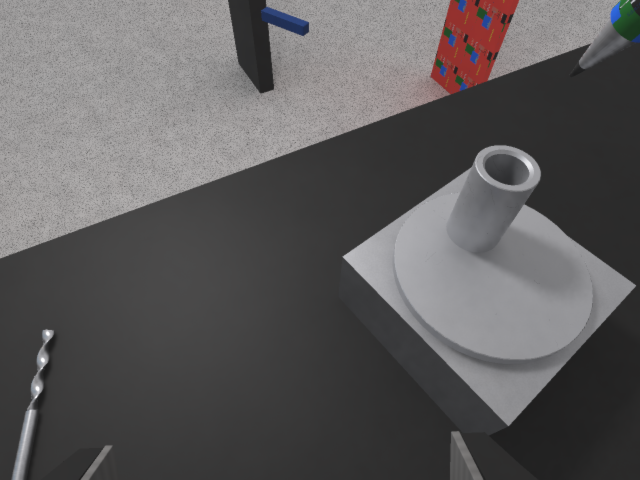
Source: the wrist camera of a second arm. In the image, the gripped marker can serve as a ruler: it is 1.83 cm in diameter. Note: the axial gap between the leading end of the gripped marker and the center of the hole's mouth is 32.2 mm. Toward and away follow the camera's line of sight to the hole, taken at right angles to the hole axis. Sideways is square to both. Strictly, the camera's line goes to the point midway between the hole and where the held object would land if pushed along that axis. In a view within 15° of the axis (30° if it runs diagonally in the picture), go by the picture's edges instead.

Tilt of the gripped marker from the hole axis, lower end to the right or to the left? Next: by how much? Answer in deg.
Left, 17°
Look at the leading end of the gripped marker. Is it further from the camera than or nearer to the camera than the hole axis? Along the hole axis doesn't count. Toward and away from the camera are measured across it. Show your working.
Lower end at (571, 75), hole at (508, 166)
Gap along the axis ≈ 32.2 mm
Pushed straight in, it lands at (538, 131)
Its miss has a component of 45.2 px further from the camera
Scale that way ≈ 1.31 px/mm
Offset = 45.2 / 1.31 = 34.5 mm
So: Further
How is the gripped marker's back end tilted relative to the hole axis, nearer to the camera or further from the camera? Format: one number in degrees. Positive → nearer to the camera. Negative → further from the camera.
13
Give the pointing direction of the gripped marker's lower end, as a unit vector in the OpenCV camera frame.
[-0.13, 0.24, 0.96]
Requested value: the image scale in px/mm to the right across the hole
2.2
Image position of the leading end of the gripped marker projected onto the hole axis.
(538, 112)
